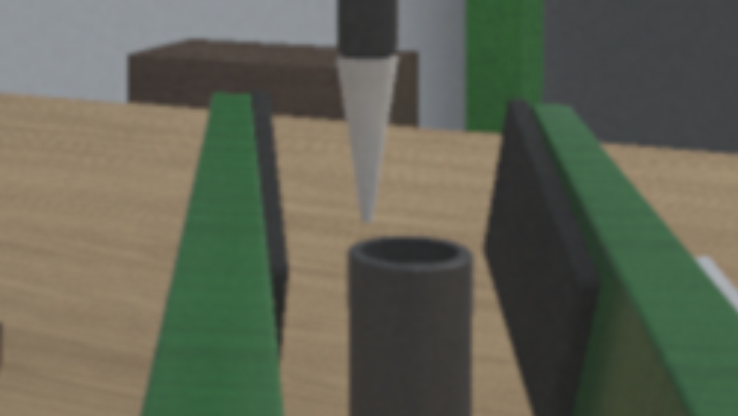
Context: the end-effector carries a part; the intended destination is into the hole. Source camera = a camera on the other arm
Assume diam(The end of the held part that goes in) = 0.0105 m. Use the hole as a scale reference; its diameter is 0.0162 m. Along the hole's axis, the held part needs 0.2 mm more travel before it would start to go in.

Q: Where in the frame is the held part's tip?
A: [366, 220]

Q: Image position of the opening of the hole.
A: [409, 250]

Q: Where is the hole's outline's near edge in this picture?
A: [410, 264]

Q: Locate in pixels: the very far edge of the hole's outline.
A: [409, 238]

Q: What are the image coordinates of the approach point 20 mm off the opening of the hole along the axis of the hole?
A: [410, 132]

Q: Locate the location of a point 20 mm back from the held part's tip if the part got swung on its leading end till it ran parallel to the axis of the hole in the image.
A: [366, 110]

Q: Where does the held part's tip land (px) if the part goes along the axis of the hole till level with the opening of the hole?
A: [366, 222]

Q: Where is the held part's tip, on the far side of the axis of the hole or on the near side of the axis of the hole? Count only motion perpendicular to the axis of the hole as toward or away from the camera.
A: Far side

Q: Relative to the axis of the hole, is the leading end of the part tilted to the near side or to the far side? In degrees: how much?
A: Near side, 2.6°
